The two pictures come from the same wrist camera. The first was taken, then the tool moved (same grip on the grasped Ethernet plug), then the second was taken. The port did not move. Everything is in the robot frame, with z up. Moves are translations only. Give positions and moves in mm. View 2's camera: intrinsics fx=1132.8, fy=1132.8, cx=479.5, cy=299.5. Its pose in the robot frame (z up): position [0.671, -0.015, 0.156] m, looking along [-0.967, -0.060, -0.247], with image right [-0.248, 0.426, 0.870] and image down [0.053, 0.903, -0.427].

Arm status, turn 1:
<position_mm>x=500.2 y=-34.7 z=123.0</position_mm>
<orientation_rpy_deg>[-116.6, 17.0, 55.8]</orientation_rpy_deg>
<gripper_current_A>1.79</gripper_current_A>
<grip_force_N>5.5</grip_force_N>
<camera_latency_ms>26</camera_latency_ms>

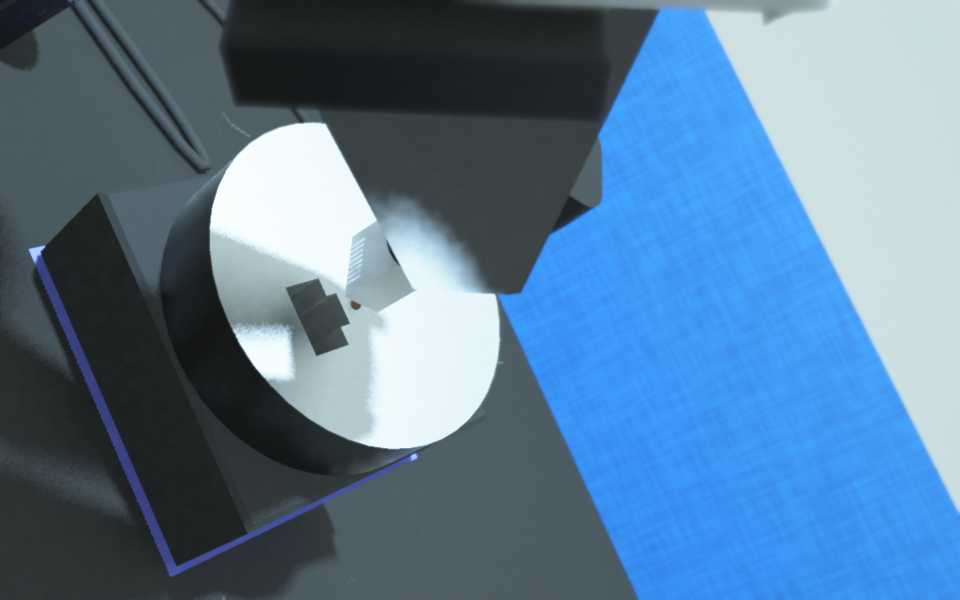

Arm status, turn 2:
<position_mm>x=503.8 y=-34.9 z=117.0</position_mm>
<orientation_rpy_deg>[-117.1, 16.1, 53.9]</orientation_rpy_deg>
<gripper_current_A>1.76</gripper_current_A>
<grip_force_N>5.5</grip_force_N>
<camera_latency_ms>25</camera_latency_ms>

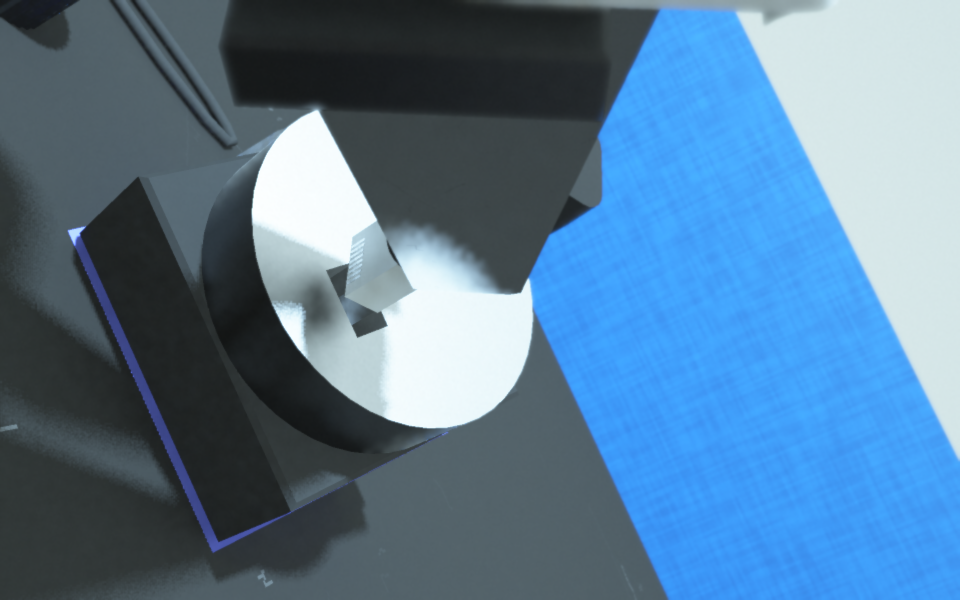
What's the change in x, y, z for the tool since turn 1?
x=3.6 y=-0.2 z=-6.0
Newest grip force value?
5.5 N
